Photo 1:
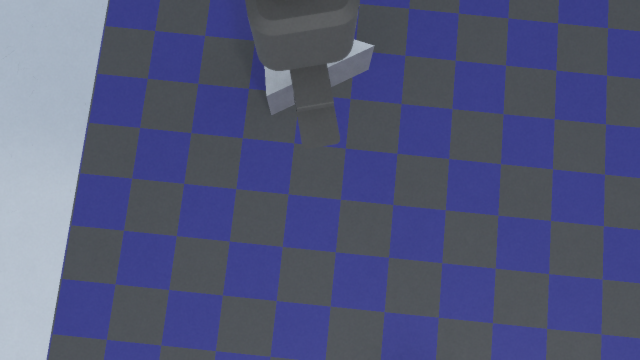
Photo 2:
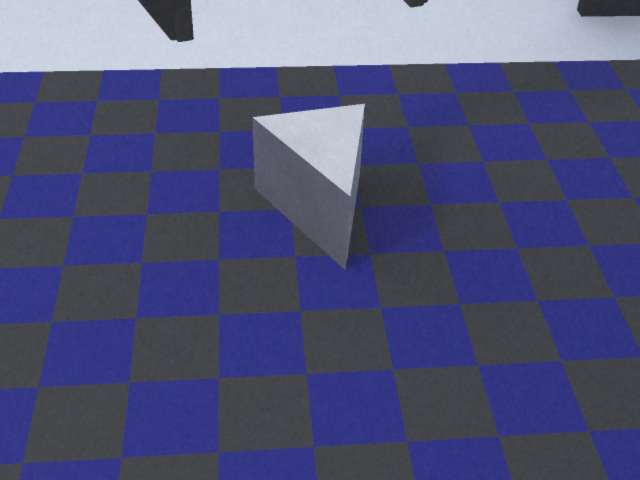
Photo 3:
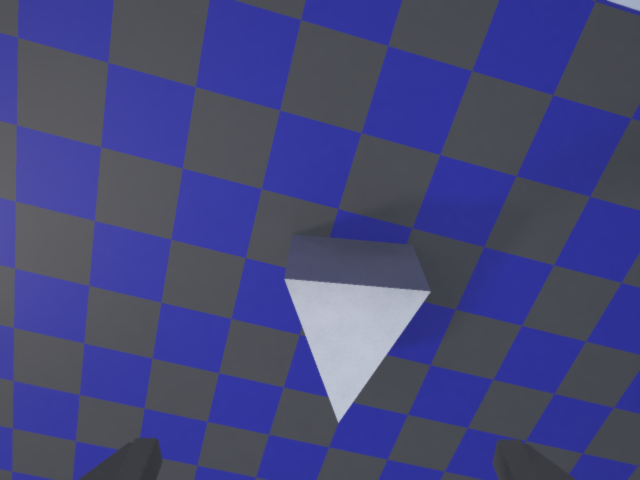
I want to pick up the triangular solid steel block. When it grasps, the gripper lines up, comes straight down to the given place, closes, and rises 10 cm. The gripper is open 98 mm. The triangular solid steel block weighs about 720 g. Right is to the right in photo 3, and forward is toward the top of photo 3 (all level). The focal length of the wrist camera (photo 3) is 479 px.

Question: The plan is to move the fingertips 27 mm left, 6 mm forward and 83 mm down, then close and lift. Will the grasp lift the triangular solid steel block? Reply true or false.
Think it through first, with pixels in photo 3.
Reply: Open fingertips: [158, 290] and [376, 289]
Their height above the table: 23 mm
Way in: a finger hits the triangular solid steel block at [382, 325].
Answer: false

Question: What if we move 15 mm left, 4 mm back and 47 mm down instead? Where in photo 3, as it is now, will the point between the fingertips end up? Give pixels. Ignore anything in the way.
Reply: [287, 360]

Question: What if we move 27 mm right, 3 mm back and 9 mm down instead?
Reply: [411, 435]

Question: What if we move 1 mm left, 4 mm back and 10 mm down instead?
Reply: [322, 435]
